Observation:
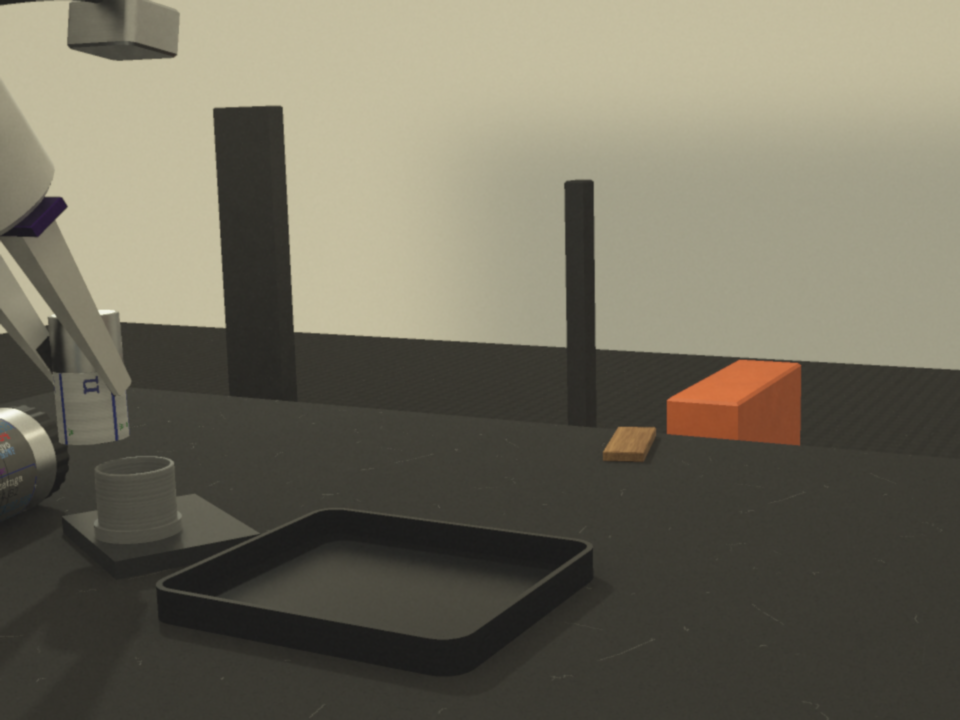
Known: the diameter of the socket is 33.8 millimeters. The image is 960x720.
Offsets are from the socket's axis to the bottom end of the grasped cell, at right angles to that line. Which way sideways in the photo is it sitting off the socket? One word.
left

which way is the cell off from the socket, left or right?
left

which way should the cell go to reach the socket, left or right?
right

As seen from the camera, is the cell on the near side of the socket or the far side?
far

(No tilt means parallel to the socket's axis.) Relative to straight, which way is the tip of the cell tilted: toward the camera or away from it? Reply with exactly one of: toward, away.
toward
